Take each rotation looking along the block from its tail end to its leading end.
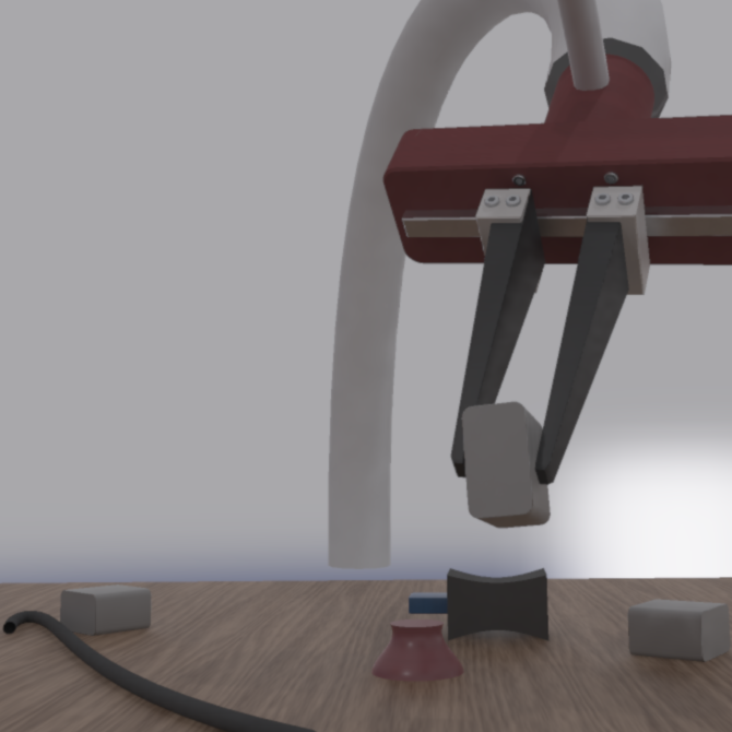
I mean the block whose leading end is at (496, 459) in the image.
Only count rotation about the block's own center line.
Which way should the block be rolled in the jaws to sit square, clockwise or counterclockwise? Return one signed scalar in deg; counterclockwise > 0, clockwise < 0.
11
